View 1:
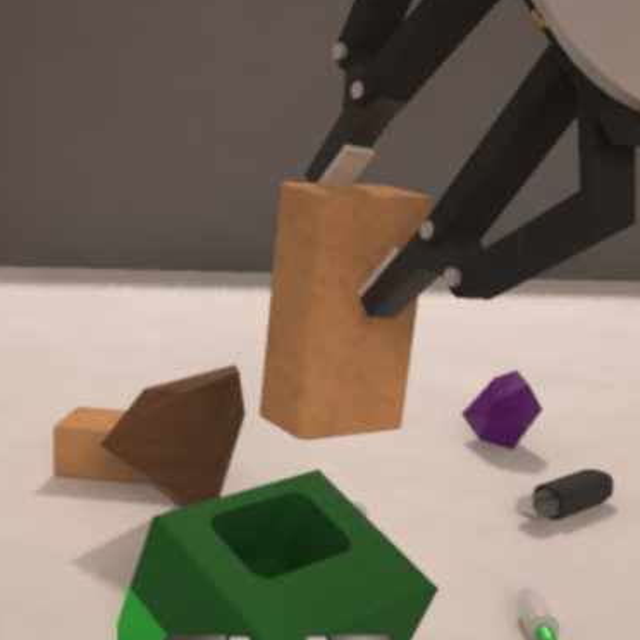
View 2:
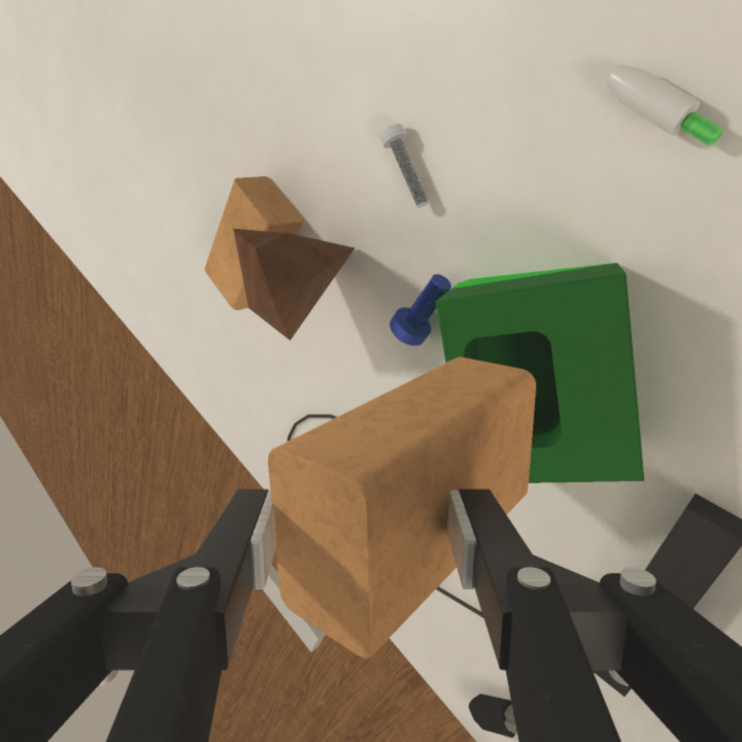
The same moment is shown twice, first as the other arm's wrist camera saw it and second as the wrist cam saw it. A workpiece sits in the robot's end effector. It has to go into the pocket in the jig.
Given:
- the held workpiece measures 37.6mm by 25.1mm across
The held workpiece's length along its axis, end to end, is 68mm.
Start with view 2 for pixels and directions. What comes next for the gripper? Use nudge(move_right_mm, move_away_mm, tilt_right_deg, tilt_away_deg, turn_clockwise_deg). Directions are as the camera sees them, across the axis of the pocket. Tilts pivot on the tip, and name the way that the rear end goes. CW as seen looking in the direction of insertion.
nudge(3.7, 3.0, 19, -7, -11)
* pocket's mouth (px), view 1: [281, 533]
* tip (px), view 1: [330, 421]
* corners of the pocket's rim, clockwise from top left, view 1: [202, 518], [301, 489], [358, 547], [260, 583]
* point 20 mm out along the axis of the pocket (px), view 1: [302, 484]
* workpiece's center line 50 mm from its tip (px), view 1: [349, 254]
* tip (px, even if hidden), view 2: [488, 427]
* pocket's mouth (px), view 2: [512, 393]
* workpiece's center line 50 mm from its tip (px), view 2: [377, 509]
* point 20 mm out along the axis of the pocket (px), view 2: [506, 413]
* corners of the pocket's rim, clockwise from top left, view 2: [461, 339], [549, 329], [563, 446], [478, 450]
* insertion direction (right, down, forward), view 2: [0.33, -0.27, 0.90]
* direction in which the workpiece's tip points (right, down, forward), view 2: [0.63, -0.26, 0.73]
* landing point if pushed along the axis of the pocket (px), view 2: [503, 382]
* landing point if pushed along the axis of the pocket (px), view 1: [287, 525]
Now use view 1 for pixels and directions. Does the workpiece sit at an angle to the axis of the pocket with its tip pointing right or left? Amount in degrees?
right, 15°
